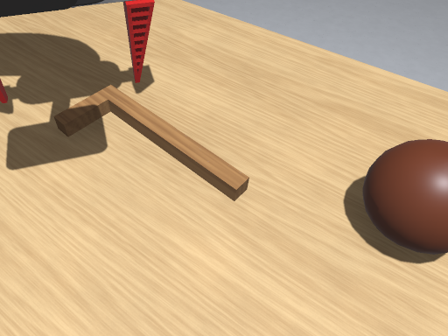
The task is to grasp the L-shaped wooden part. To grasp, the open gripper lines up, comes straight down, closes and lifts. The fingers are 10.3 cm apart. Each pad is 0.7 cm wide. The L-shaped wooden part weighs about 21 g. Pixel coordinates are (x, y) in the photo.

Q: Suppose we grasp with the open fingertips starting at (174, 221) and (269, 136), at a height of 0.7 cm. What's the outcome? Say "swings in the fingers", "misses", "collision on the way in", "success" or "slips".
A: success
